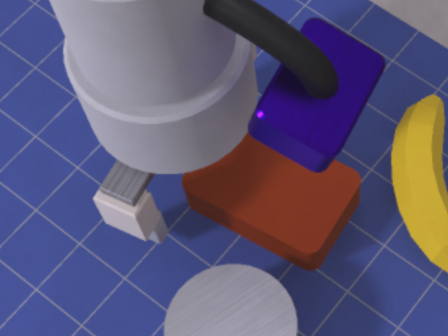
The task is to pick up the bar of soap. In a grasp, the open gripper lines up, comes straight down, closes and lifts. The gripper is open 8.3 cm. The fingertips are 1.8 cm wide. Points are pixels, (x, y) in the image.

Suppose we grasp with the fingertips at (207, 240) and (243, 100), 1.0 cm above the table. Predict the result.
It's held firmly, and lifts cleanly.
